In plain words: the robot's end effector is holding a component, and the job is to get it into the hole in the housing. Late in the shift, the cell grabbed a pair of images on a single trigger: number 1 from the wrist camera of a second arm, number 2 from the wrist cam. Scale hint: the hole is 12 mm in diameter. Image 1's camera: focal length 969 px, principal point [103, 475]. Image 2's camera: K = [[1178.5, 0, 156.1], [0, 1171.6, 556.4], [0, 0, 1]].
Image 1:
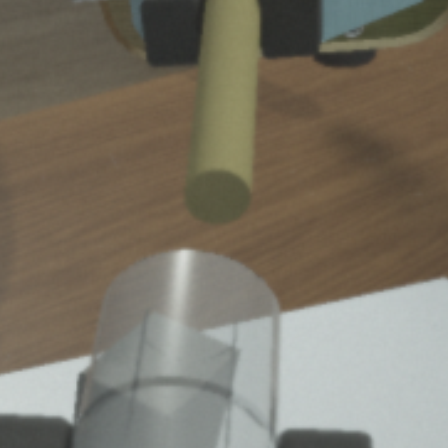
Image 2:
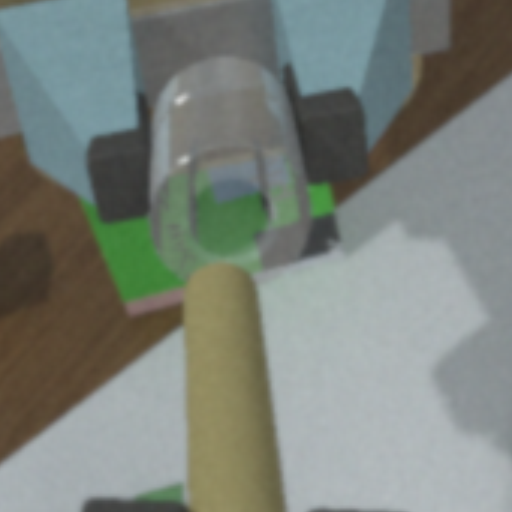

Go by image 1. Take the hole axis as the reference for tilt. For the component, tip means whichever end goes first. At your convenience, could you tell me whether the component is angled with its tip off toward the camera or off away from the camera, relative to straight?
Away

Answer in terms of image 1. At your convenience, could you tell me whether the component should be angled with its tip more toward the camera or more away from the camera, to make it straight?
Toward

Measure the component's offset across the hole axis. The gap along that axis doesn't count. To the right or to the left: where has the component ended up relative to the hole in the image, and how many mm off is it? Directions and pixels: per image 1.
To the right, 1.8 mm

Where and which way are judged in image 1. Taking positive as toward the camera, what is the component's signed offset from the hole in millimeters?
+2.1 mm

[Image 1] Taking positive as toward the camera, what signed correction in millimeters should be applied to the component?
-2.1 mm

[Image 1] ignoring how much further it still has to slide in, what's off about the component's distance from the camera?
it's too close
